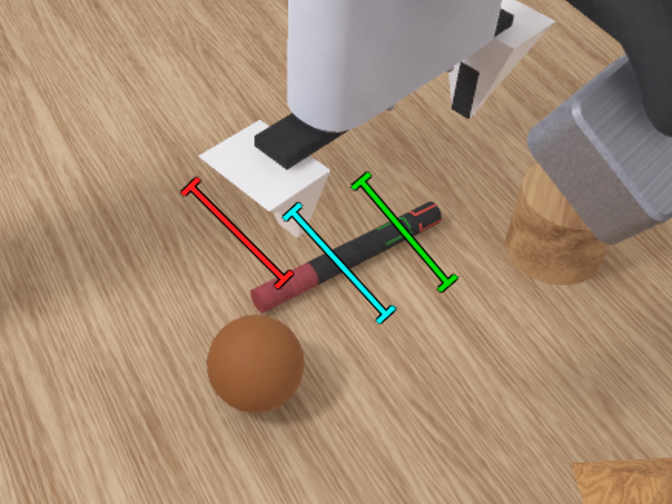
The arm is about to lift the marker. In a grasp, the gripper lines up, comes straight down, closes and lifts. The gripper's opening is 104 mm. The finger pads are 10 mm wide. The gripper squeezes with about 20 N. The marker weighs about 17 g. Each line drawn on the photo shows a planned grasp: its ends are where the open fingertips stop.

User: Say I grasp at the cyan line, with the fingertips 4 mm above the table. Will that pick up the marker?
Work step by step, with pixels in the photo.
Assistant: Open fingertips: (292, 211) and (385, 314)
Way in: clear.
The fingers overlap it by 12 mm from their tips.
Width at the pads: 16 mm
Once gripped, the pads press on it head-on.
Weight: about 17 g
Center of mass: (349, 255), 7 mm horizontally from the middle of where it's gripped
The pads can hold that.
Answer: Yes.
